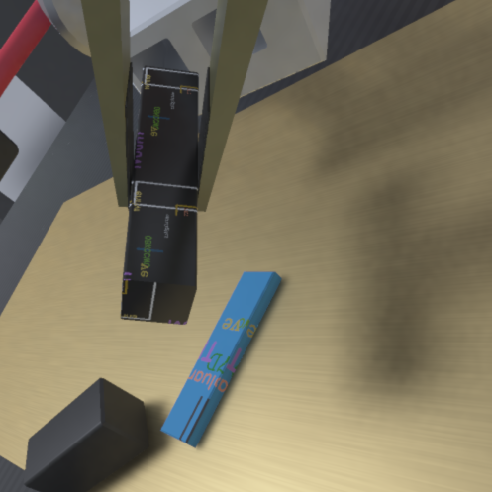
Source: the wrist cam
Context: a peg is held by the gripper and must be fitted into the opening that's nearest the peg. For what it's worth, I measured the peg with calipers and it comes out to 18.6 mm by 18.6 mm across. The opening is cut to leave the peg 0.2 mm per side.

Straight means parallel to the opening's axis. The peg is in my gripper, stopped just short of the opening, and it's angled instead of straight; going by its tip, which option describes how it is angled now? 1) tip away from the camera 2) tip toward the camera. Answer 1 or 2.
1
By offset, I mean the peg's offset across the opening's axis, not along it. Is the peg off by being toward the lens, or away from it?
Toward the lens, 4.4 mm.
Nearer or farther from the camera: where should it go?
farther
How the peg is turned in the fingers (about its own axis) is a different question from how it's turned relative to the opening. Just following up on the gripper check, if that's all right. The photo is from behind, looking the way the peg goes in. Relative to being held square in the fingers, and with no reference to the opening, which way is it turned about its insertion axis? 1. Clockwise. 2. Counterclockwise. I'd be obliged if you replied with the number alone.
1
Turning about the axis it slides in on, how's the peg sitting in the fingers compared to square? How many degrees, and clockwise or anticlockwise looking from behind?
4 degrees clockwise
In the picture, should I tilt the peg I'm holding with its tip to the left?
No
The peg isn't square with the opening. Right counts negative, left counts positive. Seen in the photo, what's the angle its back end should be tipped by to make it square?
6°
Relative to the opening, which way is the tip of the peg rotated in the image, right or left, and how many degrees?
Left, 6 degrees
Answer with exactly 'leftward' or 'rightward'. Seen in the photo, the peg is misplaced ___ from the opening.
rightward
